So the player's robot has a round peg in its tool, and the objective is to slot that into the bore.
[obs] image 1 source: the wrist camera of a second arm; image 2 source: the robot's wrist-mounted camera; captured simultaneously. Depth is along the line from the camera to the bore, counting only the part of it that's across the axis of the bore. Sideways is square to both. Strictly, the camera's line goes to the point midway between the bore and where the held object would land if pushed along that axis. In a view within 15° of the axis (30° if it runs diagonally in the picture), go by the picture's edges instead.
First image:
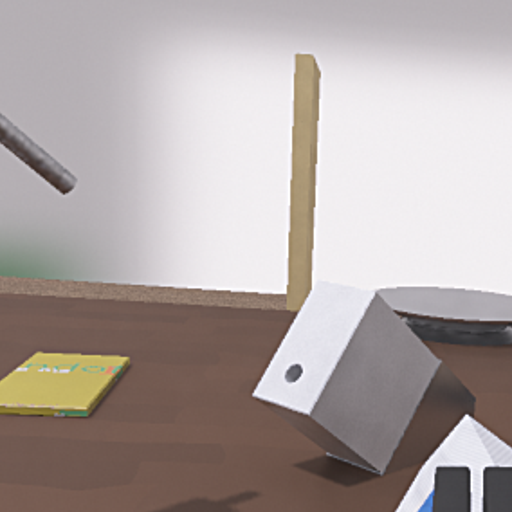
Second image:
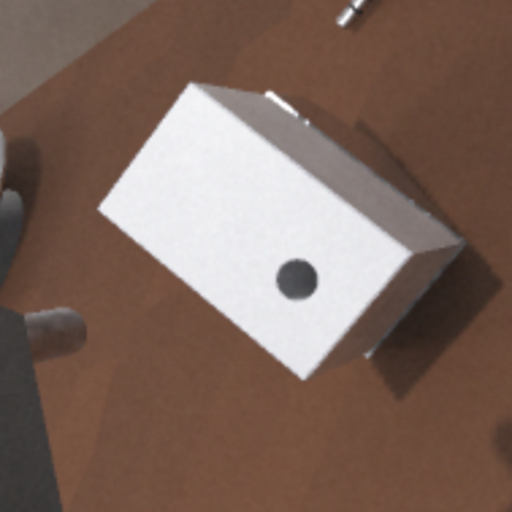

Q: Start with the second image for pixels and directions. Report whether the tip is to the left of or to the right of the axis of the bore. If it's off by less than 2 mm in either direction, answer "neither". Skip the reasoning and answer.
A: neither
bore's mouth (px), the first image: (293, 373)
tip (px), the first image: (68, 185)
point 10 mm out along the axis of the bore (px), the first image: (274, 357)
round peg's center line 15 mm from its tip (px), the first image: (15, 140)
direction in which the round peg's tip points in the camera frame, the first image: [0.46, 0.44, 0.77]
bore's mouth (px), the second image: (297, 280)
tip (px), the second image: (64, 331)
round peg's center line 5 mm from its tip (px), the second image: (45, 335)
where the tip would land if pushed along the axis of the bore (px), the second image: (293, 282)
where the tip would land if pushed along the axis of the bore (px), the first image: (292, 372)
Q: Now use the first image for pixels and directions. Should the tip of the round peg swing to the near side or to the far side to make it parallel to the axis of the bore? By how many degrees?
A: near side, 0.1 deg
